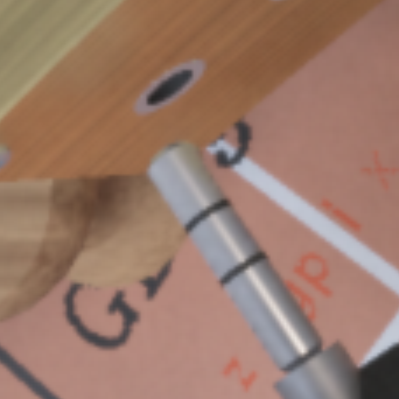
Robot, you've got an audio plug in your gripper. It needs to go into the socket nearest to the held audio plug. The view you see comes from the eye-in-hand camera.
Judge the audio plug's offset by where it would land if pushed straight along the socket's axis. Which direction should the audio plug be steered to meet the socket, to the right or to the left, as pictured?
It should be steered to the right.
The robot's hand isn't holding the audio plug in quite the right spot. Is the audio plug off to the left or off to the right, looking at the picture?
It's off to the left.
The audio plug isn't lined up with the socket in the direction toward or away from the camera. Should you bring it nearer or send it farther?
Farther
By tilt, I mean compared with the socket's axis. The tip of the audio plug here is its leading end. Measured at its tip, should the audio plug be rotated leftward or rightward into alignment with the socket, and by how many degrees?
Leftward, 2°
